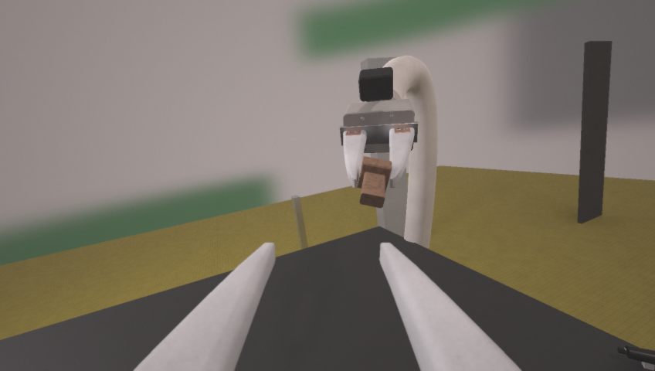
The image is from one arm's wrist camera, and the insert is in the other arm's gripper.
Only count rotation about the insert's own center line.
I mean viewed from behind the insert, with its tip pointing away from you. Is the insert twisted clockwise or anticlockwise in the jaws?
Anticlockwise
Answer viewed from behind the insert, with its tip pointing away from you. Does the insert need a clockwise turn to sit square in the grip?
Yes
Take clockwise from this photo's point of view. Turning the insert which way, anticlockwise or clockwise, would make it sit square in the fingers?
Anticlockwise
